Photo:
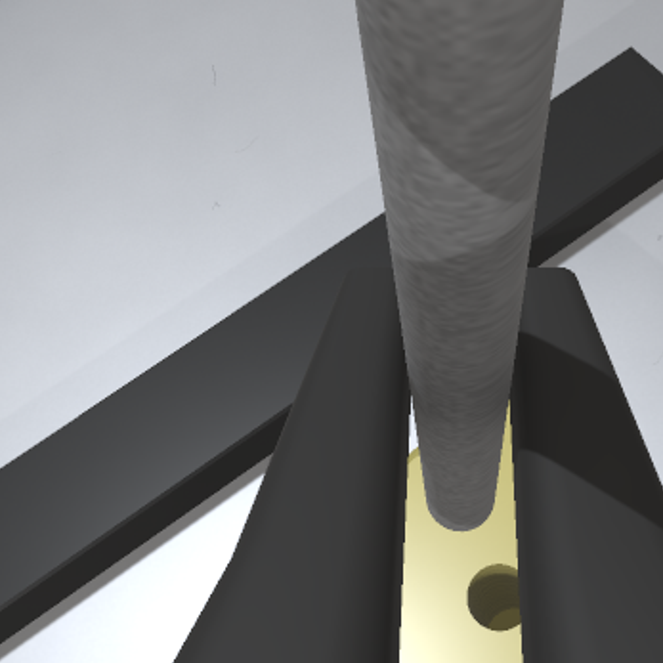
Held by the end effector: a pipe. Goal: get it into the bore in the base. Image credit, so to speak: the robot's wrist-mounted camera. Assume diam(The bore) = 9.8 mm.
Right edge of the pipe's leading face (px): (494,495)
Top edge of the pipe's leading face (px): (459,461)
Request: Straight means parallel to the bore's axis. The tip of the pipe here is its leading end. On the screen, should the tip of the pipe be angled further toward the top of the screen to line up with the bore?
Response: No
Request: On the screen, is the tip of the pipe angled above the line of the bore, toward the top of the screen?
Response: Yes
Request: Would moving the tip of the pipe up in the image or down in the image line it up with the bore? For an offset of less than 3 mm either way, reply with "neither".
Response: neither
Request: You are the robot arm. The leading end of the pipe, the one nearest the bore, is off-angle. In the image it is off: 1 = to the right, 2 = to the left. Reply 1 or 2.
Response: 2
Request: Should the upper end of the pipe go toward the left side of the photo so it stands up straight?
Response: Yes
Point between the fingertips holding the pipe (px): (459,315)
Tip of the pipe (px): (460,496)
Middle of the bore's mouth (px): (499,597)
